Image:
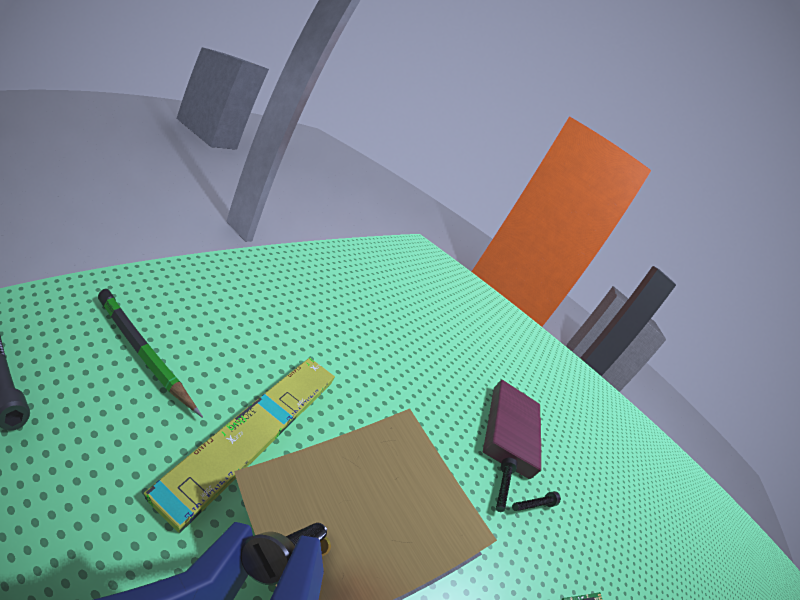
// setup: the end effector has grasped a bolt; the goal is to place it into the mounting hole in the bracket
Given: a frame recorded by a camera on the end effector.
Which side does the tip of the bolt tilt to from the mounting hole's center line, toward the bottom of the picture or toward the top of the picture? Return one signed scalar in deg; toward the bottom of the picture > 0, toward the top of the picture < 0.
-21
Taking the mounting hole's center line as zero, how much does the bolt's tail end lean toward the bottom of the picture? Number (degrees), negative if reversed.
21
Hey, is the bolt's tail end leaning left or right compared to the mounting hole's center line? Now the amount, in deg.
Left, 9°
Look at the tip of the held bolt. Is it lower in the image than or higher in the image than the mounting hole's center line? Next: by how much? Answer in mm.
Higher, 3 mm
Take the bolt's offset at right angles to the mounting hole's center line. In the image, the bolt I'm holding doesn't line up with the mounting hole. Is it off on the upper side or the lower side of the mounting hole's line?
upper
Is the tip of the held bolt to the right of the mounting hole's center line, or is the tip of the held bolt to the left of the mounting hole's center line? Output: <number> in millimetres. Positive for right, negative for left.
1
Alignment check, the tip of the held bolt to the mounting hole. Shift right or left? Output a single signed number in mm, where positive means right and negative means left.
-1
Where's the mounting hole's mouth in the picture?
[318, 545]
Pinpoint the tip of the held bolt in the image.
[318, 531]
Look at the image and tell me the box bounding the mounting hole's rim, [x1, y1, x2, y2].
[308, 536, 328, 554]
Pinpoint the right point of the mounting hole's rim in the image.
[328, 546]
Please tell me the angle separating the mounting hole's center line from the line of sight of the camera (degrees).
10°
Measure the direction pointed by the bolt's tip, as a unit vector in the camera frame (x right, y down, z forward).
[0.04, 0.44, 0.90]
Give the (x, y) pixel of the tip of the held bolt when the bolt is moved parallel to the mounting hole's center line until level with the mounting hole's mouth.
[321, 537]
